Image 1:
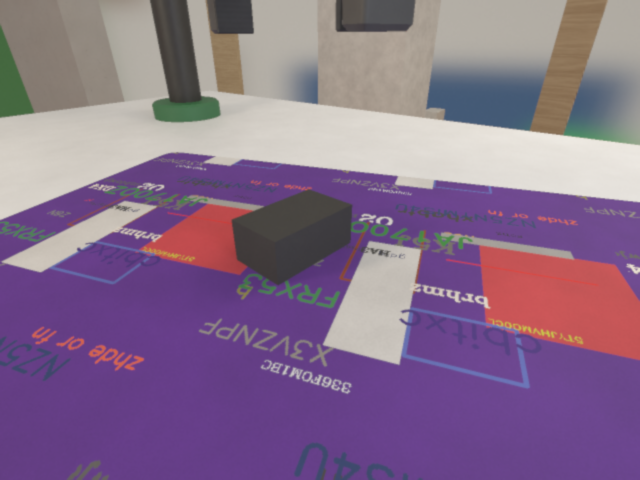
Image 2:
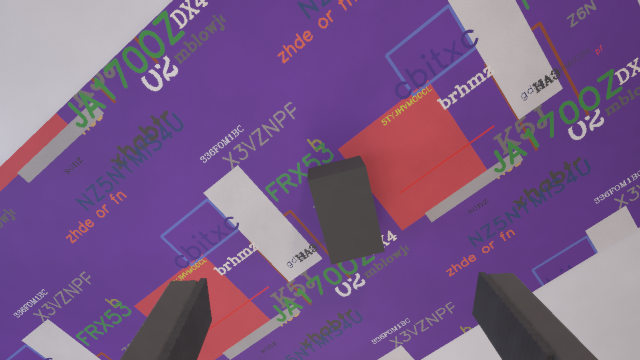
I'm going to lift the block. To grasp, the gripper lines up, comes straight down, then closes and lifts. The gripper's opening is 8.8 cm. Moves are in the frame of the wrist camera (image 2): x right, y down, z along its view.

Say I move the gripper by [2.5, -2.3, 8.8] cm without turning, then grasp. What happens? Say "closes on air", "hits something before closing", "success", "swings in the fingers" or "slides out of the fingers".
success

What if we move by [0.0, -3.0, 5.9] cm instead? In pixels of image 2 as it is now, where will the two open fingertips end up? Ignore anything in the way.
[247, 199] and [422, 196]
